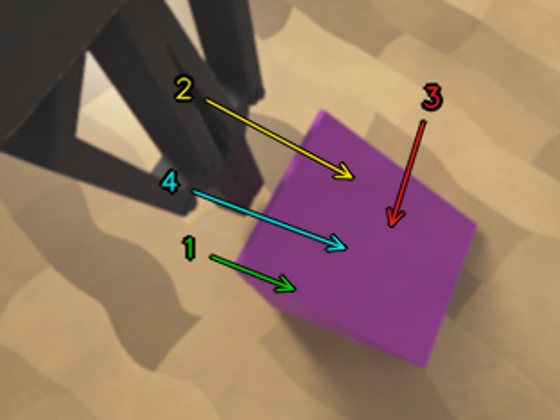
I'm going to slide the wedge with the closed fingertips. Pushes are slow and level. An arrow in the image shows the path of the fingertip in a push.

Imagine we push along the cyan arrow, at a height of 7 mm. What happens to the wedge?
It slides along with almost no turn.
